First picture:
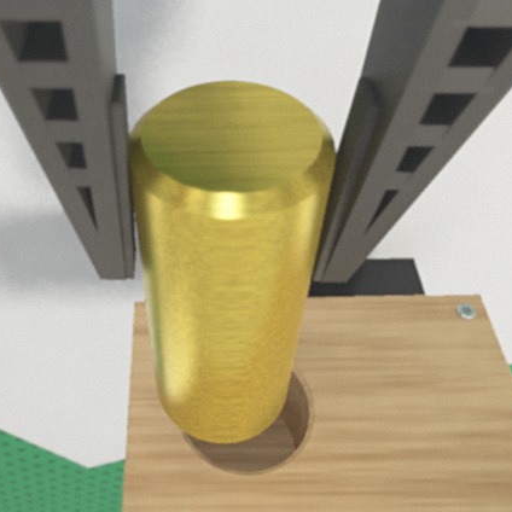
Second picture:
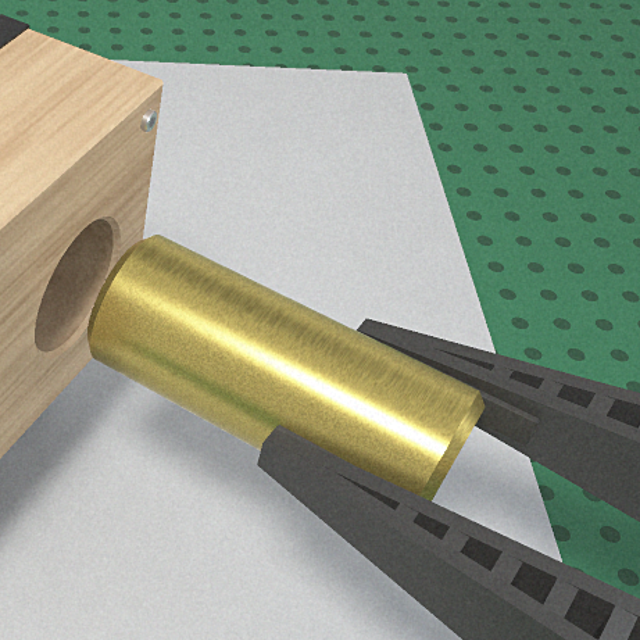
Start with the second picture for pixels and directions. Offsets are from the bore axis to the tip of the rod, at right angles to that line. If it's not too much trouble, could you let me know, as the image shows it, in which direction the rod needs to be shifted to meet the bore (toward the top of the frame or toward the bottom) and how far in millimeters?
Toward the bottom of the frame, 3 mm
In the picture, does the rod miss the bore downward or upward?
It misses upward in the picture.
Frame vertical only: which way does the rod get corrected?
Toward the bottom
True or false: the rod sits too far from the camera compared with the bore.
True
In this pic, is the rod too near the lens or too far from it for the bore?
Too far
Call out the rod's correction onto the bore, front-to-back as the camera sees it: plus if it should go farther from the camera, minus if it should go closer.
-5 mm
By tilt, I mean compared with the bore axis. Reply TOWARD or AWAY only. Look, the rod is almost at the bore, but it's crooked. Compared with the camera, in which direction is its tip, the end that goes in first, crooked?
TOWARD
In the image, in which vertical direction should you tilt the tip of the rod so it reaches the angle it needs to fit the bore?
Down
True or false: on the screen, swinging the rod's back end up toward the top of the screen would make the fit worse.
False
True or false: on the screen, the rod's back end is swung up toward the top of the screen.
False
